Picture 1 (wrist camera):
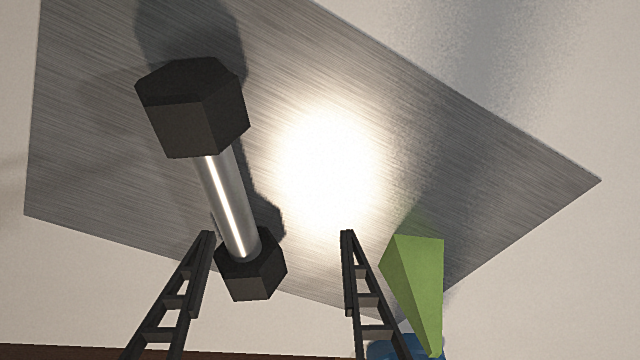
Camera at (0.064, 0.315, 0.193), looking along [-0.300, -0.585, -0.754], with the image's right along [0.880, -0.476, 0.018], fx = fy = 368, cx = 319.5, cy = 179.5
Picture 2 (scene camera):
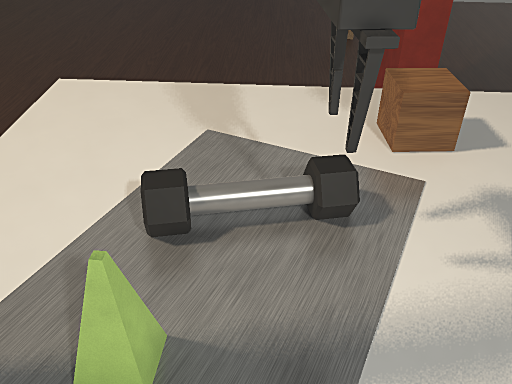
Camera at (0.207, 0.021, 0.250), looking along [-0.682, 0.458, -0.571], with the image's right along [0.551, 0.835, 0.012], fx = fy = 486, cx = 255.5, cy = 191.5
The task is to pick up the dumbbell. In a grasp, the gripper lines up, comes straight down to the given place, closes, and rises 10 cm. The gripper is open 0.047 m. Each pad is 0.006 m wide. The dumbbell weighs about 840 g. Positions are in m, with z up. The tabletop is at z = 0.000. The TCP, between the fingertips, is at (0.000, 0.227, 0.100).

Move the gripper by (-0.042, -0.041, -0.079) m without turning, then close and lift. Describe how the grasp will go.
A finger hits the dumbbell on the way in.

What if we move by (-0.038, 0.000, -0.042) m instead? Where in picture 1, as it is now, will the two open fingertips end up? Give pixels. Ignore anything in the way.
(170, 195) and (265, 194)

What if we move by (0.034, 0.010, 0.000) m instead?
(277, 185) and (416, 184)

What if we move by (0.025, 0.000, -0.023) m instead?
(276, 170) and (392, 170)
